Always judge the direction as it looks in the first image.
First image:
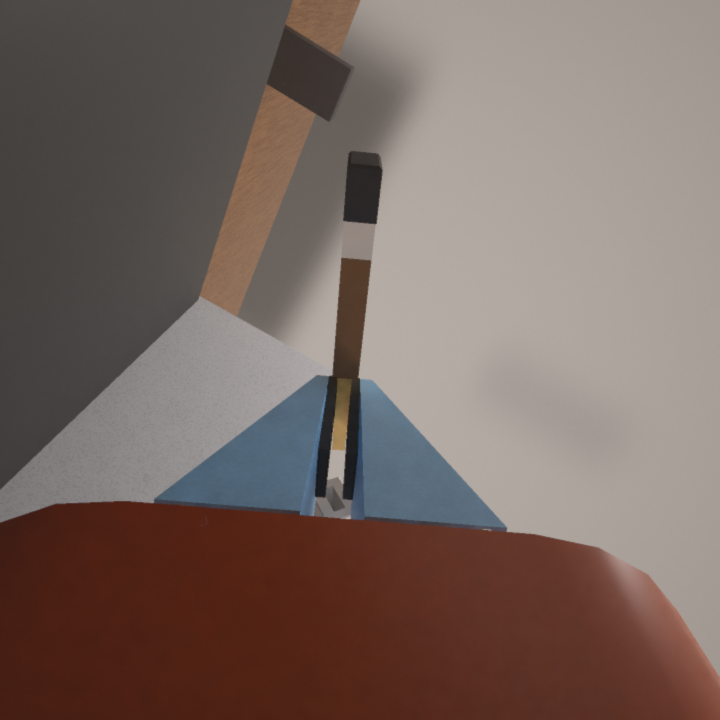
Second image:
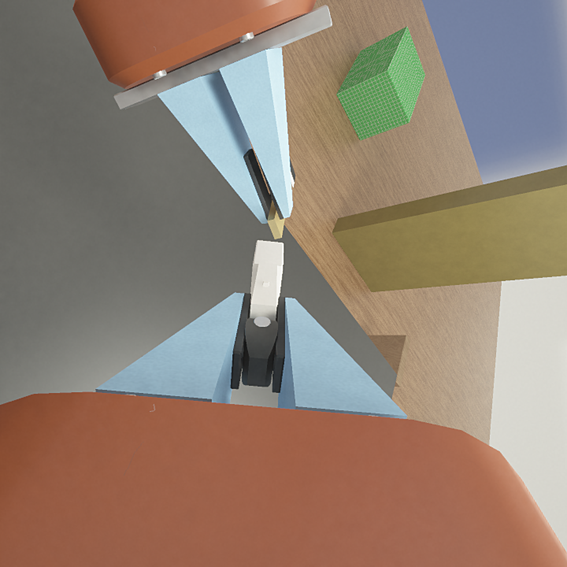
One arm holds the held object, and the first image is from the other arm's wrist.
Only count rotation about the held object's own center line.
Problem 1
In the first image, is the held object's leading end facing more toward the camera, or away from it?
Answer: toward
